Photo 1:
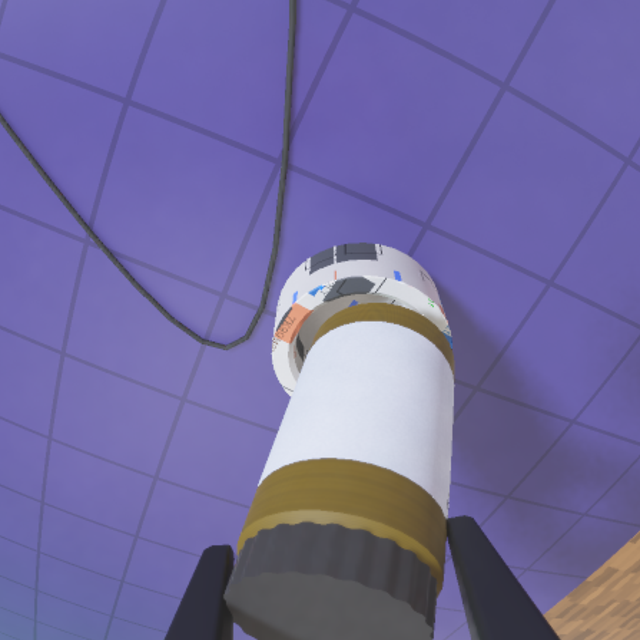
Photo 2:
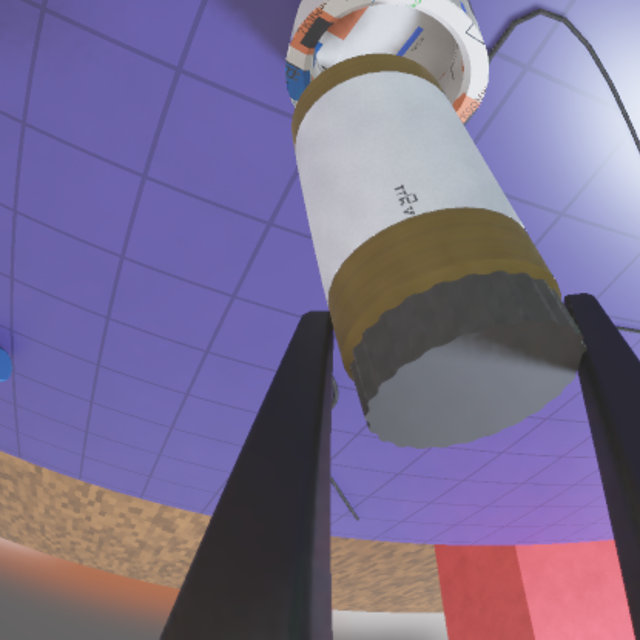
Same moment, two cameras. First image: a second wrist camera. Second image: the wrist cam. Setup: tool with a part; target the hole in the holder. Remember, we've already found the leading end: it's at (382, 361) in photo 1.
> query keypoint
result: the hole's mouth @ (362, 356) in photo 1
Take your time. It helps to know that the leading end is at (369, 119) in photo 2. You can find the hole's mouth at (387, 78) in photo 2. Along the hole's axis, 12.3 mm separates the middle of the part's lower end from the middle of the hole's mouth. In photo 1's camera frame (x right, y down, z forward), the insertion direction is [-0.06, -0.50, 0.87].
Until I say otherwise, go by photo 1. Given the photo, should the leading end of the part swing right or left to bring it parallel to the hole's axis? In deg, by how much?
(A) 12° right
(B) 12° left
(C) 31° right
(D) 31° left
B

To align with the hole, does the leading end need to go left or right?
left

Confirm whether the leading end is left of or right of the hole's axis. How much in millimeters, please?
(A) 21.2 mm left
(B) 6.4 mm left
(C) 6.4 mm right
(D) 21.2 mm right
C

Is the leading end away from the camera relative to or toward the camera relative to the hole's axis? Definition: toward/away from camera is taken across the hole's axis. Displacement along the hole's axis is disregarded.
toward
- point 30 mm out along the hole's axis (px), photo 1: (368, 414)
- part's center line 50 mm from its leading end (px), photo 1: (358, 476)
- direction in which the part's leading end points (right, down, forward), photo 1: [0.15, -0.50, 0.85]
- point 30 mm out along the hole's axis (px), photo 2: (390, 136)
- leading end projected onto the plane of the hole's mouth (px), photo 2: (368, 96)
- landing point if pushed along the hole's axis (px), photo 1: (379, 339)

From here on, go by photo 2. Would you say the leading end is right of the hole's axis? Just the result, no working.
no
